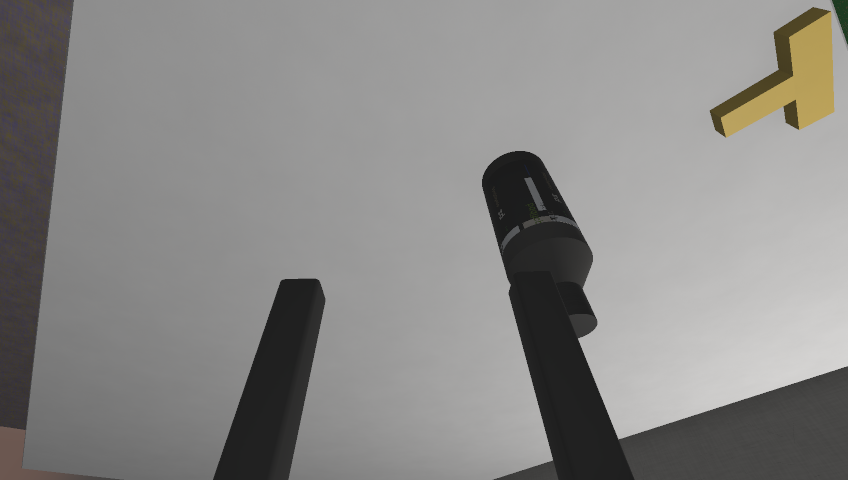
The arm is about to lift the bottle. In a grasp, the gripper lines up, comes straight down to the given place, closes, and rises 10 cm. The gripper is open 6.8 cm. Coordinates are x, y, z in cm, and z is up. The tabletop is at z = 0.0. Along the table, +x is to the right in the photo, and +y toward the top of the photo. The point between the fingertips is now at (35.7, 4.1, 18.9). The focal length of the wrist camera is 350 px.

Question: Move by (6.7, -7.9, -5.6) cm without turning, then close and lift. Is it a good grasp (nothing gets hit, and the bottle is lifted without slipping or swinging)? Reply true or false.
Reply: false
